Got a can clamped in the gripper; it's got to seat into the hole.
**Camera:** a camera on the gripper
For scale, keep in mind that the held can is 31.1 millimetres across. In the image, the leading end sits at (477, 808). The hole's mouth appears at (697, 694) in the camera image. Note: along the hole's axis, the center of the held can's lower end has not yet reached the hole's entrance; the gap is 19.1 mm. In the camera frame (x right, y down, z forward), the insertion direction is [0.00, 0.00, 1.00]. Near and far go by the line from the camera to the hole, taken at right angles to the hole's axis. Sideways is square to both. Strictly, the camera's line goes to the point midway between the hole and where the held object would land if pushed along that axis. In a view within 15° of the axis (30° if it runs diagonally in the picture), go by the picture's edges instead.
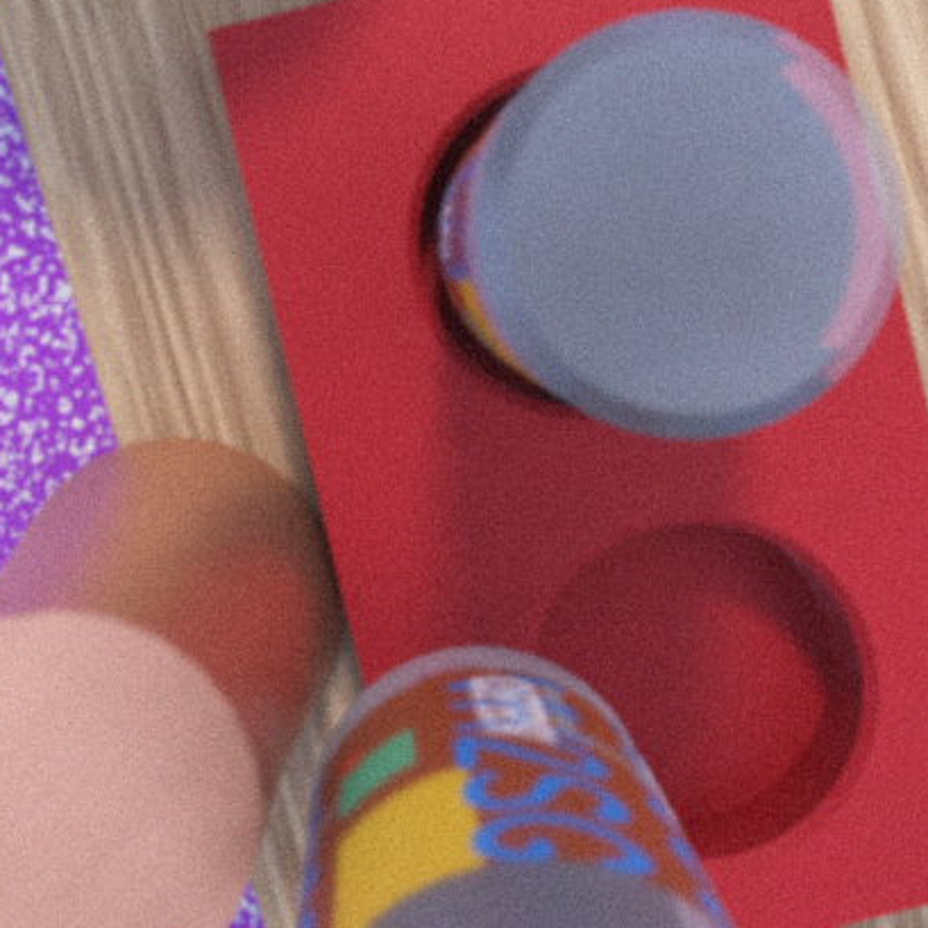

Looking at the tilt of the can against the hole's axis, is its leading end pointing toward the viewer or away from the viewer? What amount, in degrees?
0 degrees
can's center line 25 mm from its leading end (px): (500, 920)
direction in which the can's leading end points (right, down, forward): [0.00, 0.00, 1.00]
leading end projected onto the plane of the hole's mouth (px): (464, 745)
